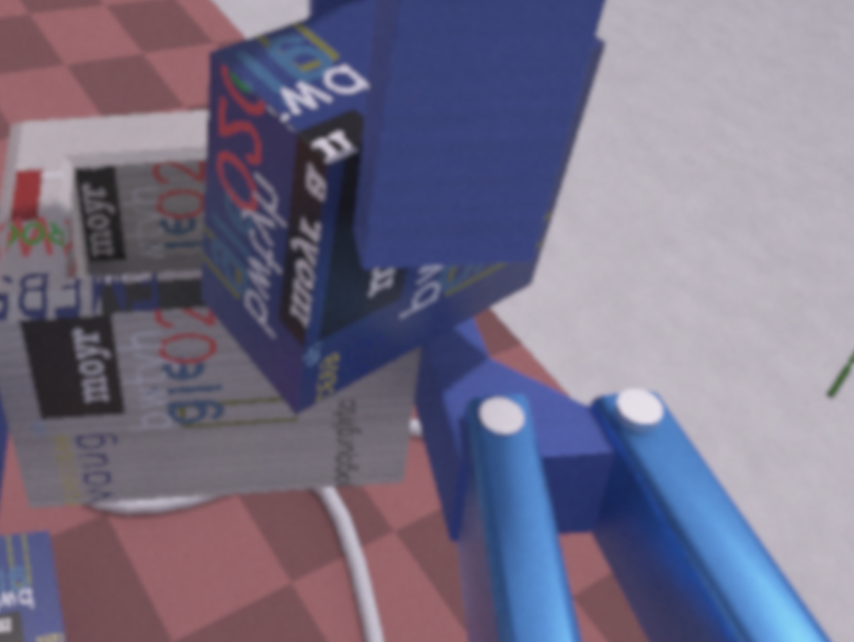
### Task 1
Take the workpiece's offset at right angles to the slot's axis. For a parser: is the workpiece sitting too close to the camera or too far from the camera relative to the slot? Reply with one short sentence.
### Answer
It is too close to the camera.
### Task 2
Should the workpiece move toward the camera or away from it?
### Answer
away
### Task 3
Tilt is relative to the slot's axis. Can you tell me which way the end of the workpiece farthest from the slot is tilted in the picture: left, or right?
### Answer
Right
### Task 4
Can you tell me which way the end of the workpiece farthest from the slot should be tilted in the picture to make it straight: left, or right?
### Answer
Left
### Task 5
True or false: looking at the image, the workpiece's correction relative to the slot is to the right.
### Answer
False
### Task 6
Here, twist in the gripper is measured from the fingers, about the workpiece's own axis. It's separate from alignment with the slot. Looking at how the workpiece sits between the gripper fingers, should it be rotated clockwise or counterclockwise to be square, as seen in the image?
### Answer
Clockwise
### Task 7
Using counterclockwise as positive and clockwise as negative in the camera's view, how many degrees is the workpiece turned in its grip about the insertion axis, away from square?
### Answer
+29.7°
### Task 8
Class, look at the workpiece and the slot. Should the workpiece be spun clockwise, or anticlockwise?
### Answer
clockwise
